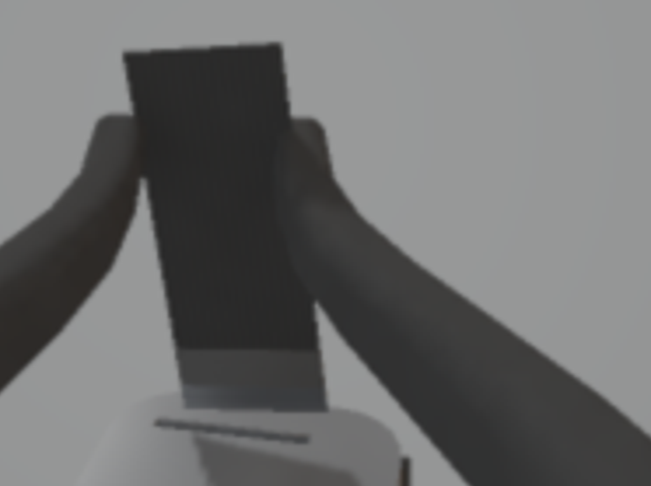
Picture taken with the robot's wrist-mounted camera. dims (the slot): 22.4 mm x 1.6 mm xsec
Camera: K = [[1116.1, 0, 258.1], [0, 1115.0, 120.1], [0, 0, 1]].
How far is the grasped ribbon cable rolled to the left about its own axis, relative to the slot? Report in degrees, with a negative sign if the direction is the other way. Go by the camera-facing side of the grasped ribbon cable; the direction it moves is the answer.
+0.8

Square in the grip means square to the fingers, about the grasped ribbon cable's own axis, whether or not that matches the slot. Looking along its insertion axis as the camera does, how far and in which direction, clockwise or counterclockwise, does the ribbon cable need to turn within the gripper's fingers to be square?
It needs to turn 14.8° counterclockwise in the fingers.

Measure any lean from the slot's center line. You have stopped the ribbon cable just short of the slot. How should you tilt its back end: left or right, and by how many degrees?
Right, 5.7°

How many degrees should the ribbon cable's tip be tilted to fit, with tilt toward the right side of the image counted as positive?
-5.7°

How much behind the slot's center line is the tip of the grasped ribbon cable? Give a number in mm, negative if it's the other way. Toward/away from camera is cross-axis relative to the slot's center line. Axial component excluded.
+0.3

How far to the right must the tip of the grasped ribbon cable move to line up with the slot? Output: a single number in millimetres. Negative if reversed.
-3.5

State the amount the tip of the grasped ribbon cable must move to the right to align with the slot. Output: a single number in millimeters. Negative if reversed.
-3.5

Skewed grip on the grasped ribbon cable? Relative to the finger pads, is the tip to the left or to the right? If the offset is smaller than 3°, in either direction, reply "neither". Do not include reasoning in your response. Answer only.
Right

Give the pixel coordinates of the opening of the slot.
(231, 430)

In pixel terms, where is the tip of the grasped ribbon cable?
(255, 410)

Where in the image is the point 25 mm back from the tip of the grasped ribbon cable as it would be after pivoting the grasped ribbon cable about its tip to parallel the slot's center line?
(250, 253)

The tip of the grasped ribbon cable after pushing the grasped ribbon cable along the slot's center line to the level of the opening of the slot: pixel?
(256, 428)
